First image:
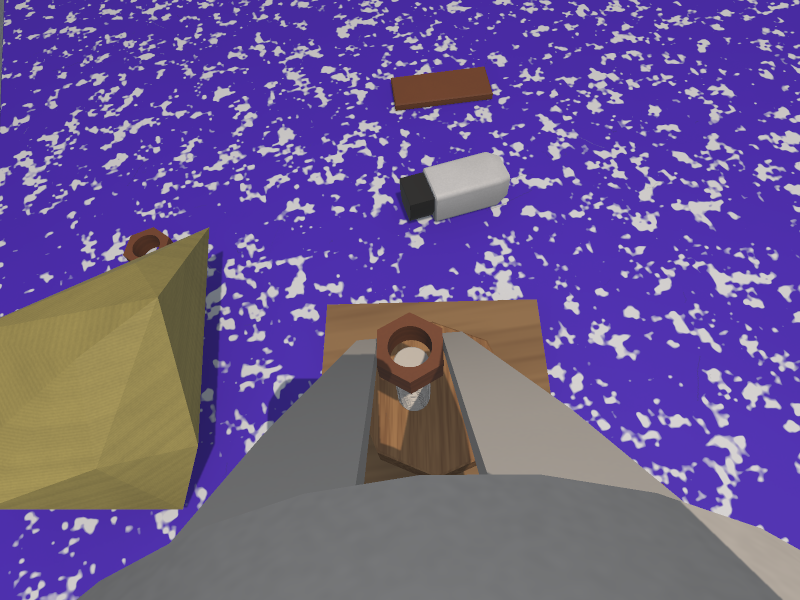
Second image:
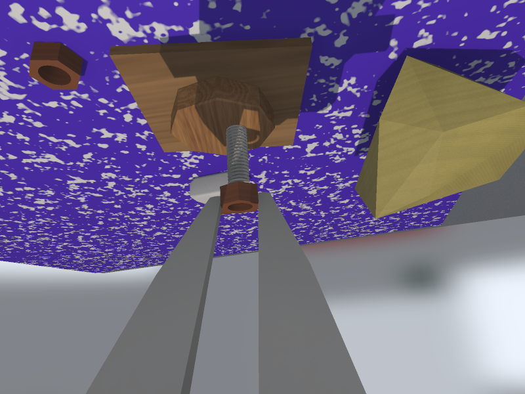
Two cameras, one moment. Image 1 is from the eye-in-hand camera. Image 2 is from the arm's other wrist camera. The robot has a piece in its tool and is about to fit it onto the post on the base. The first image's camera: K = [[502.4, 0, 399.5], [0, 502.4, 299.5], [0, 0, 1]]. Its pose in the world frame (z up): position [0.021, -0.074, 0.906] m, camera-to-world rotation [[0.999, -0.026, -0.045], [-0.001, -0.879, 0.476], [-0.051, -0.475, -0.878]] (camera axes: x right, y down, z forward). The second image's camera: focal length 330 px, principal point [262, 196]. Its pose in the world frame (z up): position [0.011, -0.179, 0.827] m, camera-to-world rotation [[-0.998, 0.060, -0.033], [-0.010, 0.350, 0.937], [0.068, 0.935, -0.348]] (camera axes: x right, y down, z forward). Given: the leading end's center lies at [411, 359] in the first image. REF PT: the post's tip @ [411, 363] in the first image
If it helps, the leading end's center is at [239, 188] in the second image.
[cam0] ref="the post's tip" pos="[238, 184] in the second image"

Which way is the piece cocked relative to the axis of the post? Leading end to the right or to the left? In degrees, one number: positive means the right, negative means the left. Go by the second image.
0
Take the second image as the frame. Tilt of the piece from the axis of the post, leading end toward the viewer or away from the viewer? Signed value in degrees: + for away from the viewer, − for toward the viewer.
0
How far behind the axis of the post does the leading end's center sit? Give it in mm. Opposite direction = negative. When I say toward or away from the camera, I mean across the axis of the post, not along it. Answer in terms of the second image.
0.3
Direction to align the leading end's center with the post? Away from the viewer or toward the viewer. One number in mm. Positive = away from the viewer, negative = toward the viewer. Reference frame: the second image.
-0.3
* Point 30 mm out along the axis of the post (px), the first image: [407, 321]
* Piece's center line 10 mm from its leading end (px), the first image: [409, 346]
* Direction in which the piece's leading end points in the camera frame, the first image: [0.05, 0.48, 0.88]
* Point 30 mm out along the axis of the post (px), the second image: [241, 239]
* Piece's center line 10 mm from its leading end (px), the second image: [240, 206]
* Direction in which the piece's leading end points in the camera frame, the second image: [-0.07, -0.94, 0.34]
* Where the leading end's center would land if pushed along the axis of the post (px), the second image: [239, 184]
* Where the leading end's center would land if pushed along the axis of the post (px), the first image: [411, 362]
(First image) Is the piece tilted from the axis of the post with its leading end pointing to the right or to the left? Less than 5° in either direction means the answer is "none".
none
